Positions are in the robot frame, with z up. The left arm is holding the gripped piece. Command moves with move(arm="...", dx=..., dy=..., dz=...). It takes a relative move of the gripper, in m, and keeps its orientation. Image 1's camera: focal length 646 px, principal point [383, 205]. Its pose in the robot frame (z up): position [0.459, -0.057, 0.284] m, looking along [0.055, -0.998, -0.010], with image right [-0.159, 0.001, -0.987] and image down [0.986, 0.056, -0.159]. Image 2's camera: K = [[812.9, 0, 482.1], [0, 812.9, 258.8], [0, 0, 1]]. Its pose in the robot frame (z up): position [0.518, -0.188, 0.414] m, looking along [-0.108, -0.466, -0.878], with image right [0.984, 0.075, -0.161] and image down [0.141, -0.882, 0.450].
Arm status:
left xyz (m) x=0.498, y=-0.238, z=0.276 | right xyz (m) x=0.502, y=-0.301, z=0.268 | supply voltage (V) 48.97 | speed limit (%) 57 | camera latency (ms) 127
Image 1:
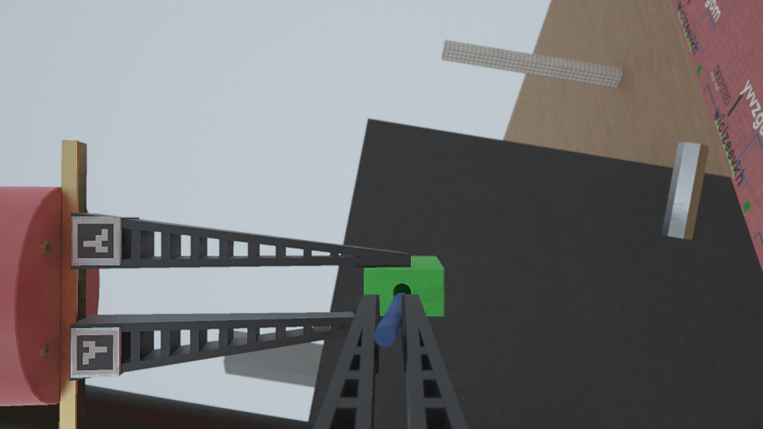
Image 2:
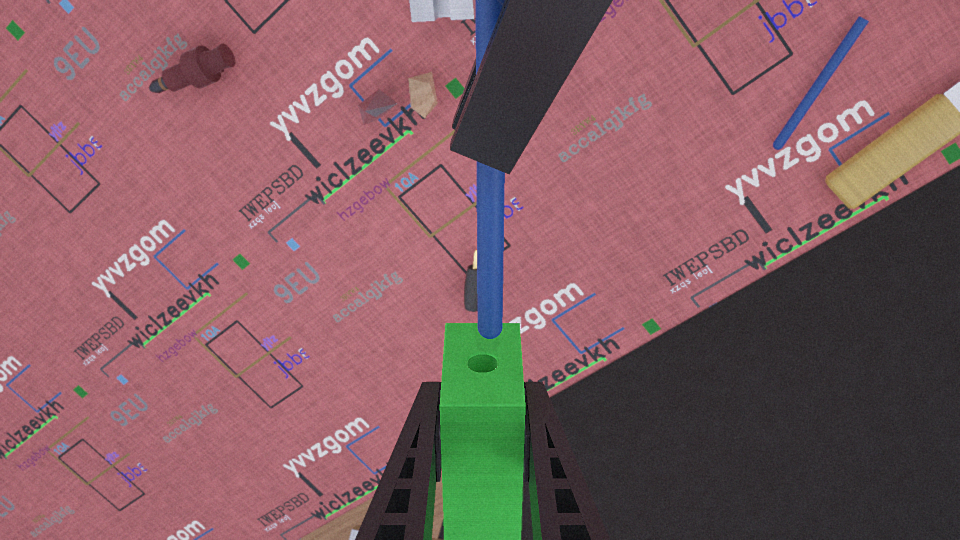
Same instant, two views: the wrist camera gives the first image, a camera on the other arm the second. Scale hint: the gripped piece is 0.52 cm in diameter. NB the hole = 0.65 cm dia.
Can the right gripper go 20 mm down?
move(arm="right", dx=0.000, dy=0.000, dz=-0.020)
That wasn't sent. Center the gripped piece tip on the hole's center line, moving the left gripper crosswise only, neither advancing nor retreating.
move(arm="left", dx=-0.002, dy=0.000, dz=0.000)
